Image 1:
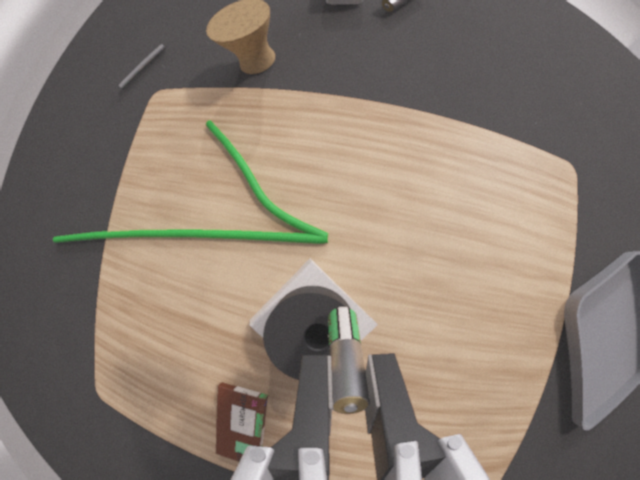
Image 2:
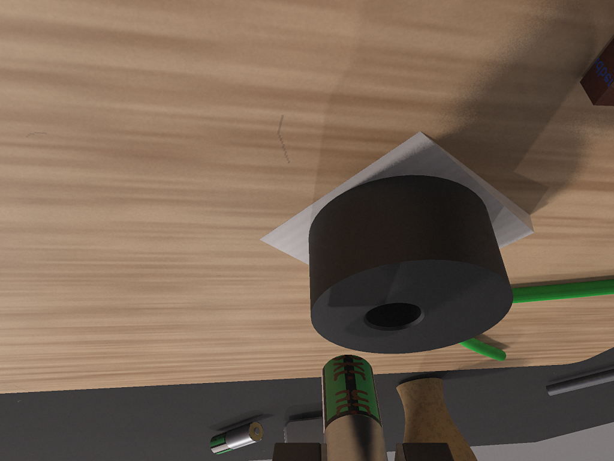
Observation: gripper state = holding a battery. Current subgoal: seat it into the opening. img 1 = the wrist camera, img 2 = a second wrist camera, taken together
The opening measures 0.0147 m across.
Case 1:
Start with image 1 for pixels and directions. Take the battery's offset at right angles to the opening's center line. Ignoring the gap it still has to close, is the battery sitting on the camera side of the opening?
Yes

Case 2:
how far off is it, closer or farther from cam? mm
closer, 13 mm

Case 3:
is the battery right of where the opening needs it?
yes

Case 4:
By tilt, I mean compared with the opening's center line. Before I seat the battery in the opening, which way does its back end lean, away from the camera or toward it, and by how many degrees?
Away from the camera, by 27 degrees.

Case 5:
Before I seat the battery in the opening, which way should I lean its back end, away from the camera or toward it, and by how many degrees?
Toward the camera, by 27 degrees.

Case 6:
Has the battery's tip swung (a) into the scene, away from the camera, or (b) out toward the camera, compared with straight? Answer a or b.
b
